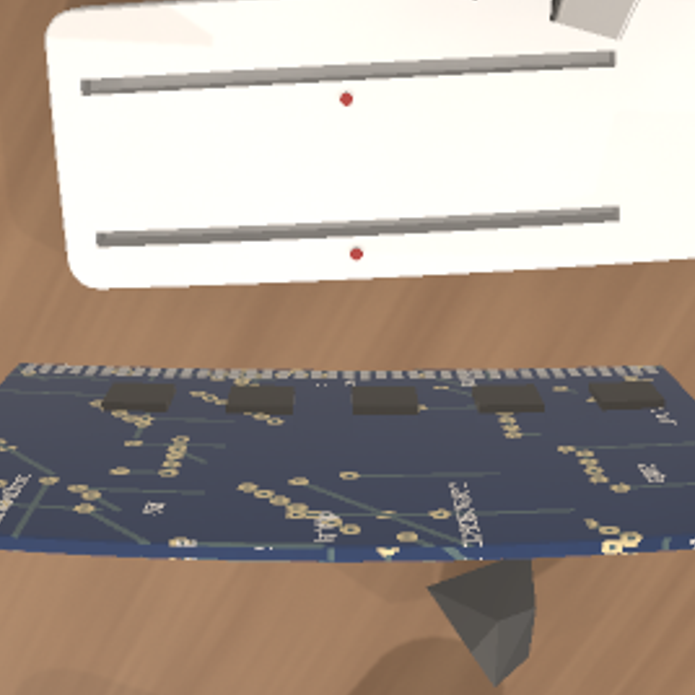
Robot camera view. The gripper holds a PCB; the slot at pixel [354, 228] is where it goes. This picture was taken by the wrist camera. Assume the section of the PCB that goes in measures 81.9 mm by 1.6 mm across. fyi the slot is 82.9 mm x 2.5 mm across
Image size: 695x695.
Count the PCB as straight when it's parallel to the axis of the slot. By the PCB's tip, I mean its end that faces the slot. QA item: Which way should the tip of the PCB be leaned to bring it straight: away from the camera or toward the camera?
The tip should be leaned 5° toward the camera.

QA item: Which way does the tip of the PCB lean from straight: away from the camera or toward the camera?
The tip leans 5° away from the camera.

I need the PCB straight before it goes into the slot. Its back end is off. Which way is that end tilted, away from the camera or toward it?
Toward the camera.

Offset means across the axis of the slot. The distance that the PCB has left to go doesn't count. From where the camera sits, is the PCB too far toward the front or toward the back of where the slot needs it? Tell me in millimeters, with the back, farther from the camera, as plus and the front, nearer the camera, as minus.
+8.6 mm

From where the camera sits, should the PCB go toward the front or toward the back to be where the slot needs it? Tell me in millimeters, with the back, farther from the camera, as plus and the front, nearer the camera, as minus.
-8.6 mm

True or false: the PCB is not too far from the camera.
False

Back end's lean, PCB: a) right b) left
a

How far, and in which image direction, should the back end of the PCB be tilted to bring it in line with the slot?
2° to the left

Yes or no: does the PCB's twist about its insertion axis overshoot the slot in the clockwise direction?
Yes

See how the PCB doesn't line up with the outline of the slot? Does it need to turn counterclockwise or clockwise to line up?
counterclockwise

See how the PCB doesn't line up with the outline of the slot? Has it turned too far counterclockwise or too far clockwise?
clockwise
